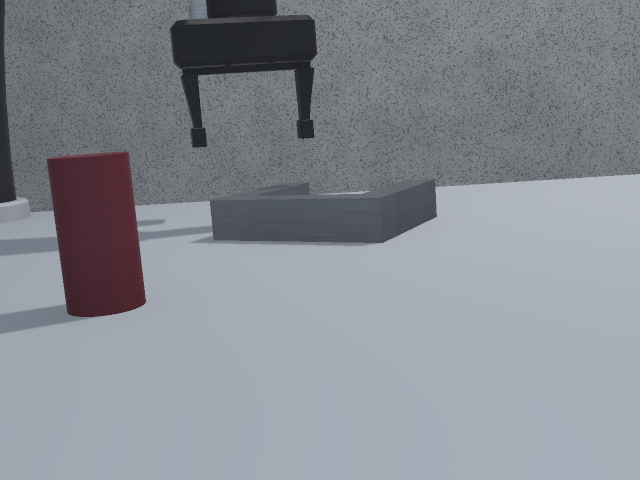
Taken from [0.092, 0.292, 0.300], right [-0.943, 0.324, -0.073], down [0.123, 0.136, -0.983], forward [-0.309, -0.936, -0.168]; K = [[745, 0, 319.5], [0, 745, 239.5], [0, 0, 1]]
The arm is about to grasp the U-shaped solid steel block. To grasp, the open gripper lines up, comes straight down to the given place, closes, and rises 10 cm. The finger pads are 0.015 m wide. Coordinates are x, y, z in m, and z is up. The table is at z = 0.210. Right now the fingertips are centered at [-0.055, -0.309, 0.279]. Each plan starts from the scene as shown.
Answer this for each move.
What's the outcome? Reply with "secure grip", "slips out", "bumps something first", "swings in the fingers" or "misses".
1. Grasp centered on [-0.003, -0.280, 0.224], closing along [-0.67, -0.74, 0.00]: misses
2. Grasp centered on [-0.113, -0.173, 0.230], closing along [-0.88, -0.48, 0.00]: slips out
